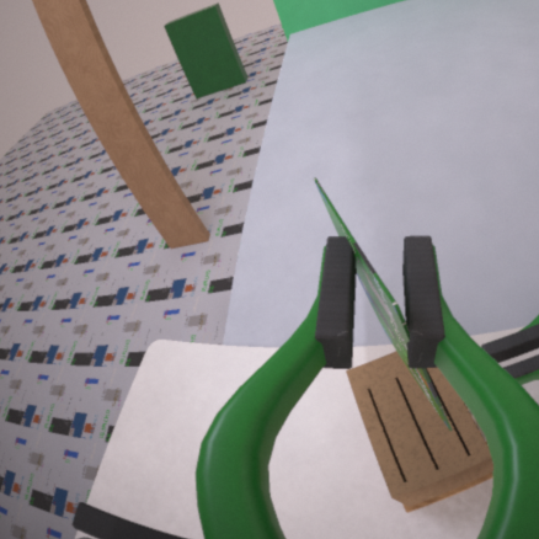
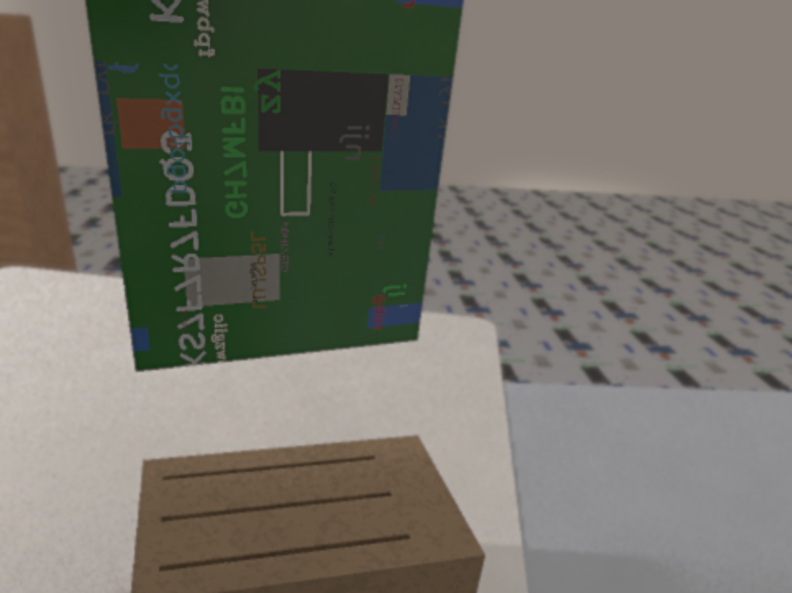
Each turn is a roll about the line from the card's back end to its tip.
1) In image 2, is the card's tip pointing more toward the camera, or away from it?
away
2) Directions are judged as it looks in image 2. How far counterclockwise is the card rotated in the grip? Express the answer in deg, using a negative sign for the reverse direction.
25.0
